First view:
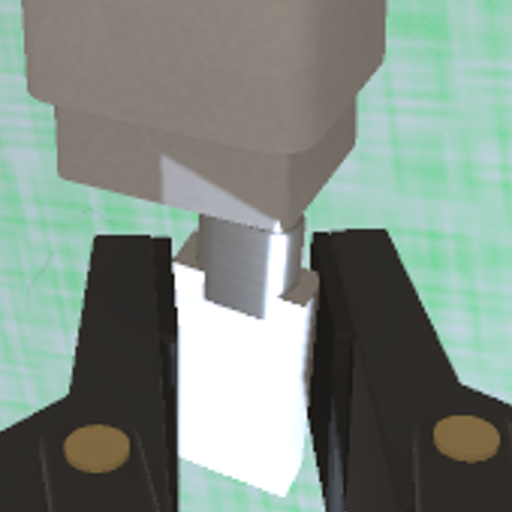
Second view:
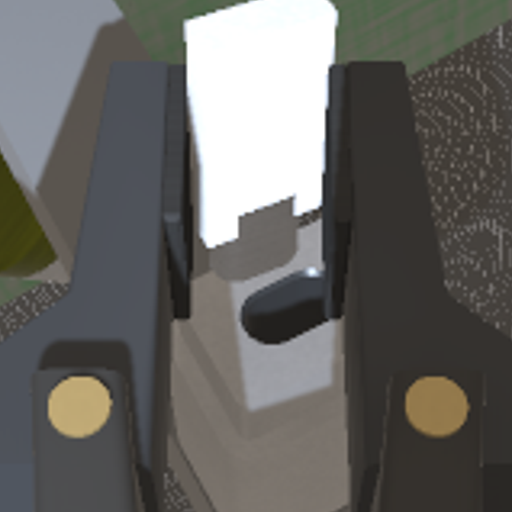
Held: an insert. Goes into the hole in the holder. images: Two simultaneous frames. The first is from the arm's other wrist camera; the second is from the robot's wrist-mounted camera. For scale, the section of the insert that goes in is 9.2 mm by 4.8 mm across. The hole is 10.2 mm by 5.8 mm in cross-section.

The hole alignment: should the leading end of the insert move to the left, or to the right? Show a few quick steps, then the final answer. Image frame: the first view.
Leading end at [252, 207], hole at [208, 157]
Gap along the axis ≈ 6.2 mm
Pushed straight in, it lands at [252, 143]
Its miss has a component of 44.2 px to the right
Scale that way ≈ 12.33 px/mm
Offset = 44.2 / 12.33 = 3.6 mm
Answer: Left

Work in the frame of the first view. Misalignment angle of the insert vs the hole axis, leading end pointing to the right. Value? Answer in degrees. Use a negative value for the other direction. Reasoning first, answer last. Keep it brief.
Leading end at [252, 207]
30 mm back along its center line: [233, 449]
If it were straight, that would be at [251, 487]
The difference has a component of 18.2 px to the left
At about 10.84 px/mm, that's 18.2 / 10.84 = 1.7 mm
Its tail end leans asin(1.7 / 30) = 3° that way, so its leading end points to the right
Answer: 3

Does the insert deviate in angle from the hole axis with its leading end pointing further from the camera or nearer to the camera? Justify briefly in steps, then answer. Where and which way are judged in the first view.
Leading end at [252, 207]
30 mm back along its center line: [233, 449]
If it were straight, that would be at [251, 487]
The difference has a component of 34.7 px further from the camera
At about 7.28 px/mm, that's 34.7 / 7.28 = 4.8 mm
Its tail end leans asin(4.8 / 30) = 9° that way, so its leading end points nearer to the camera
Answer: Nearer

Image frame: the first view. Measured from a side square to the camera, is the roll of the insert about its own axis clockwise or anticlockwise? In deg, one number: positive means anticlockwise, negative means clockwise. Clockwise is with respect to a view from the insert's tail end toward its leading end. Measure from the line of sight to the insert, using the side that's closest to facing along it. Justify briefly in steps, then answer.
Across its leading end, its midline runs from [205, 191] to [300, 223]
Square to the camera, that would run from [201, 202] to [304, 211]
So it's rolled about 20° anticlockwise
Answer: 20

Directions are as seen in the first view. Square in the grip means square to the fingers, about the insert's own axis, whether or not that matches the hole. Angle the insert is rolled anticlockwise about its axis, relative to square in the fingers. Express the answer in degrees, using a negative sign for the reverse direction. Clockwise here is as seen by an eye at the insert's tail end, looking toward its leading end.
28

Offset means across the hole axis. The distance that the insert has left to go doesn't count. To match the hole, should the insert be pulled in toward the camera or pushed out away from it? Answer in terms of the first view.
Pulled in

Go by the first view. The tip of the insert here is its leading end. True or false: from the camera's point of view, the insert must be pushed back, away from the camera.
False

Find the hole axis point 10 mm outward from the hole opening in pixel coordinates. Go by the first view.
[209, 261]

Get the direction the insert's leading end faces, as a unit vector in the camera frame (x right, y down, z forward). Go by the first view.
[0.03, -0.81, -0.58]

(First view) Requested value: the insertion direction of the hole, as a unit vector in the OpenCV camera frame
[-0.02, -0.90, -0.44]

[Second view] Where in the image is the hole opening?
[291, 306]

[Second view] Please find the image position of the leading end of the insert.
[253, 257]

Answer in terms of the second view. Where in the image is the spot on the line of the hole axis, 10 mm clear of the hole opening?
[291, 255]

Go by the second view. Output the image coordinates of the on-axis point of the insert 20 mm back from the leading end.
[258, 112]

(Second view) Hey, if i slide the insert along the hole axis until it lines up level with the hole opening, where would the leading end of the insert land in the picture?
[255, 288]

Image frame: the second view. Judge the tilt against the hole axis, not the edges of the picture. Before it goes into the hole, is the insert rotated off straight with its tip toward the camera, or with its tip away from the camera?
It's rotated with its tip toward the camera.
